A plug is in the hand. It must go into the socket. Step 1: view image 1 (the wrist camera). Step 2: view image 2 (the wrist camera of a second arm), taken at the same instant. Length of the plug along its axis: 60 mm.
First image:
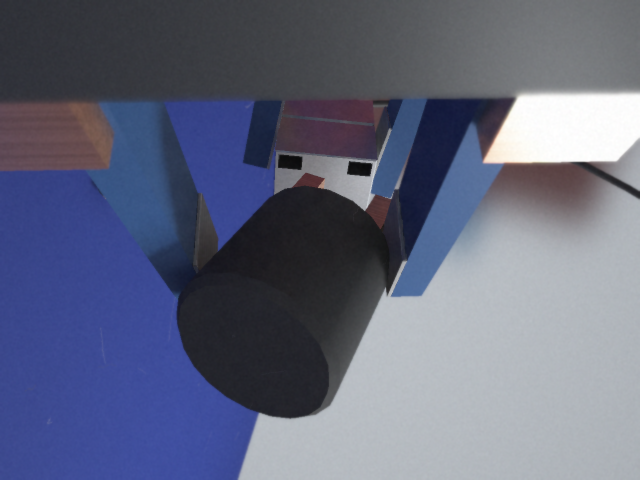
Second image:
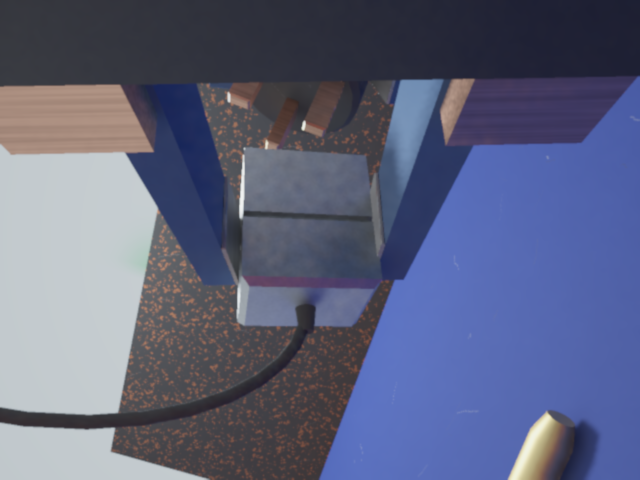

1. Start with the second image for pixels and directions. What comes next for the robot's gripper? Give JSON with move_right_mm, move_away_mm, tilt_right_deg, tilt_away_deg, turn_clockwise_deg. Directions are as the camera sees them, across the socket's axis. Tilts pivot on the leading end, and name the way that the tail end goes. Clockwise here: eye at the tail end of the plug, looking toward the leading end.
{"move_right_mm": 7.0, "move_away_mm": 2.6, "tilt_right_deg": -22, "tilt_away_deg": 4, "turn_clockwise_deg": 0}
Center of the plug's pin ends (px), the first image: [344, 217]
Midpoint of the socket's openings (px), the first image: [322, 189]
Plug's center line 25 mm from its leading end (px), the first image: [313, 264]
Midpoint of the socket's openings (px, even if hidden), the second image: [299, 181]
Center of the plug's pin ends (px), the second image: [273, 136]
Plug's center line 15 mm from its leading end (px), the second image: [290, 99]
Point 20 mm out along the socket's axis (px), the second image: [296, 128]
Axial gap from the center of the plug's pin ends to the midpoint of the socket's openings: 15 mm
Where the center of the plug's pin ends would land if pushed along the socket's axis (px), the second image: [273, 176]
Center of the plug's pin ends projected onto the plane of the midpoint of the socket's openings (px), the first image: [344, 187]
